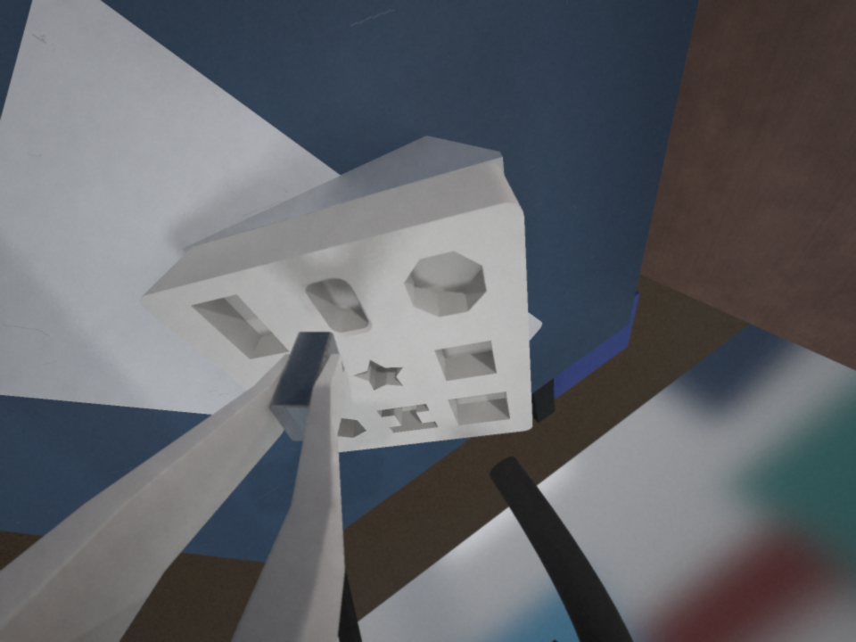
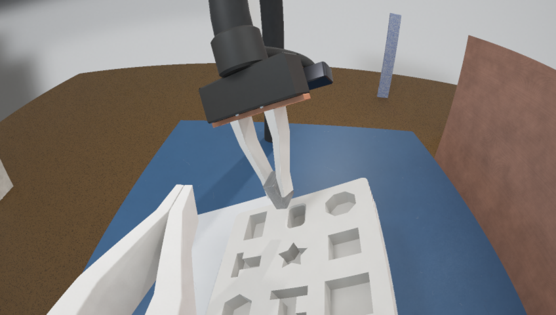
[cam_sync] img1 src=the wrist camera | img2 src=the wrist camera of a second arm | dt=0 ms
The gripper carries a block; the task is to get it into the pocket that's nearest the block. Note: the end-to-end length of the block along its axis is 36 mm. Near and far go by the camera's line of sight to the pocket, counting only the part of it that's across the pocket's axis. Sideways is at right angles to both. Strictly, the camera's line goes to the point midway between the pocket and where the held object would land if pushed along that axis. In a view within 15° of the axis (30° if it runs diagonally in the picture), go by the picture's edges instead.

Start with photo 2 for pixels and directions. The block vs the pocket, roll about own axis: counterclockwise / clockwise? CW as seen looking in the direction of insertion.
Clockwise
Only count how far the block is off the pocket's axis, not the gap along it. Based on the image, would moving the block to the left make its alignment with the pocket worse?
Yes
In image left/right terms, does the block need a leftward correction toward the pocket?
No
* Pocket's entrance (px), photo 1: (337, 310)
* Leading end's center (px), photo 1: (322, 351)
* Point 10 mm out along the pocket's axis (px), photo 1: (333, 323)
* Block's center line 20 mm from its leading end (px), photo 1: (311, 388)
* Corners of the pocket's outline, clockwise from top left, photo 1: (299, 288), (342, 278), (371, 329), (333, 336)
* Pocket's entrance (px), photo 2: (295, 215)
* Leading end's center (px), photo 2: (285, 200)
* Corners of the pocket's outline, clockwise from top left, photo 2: (288, 207), (304, 203), (303, 223), (286, 228)
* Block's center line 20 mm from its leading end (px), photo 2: (278, 188)
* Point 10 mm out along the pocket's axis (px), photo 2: (292, 210)
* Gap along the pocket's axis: 27.3 mm
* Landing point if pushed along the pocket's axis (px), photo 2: (294, 215)
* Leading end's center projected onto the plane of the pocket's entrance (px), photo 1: (335, 311)
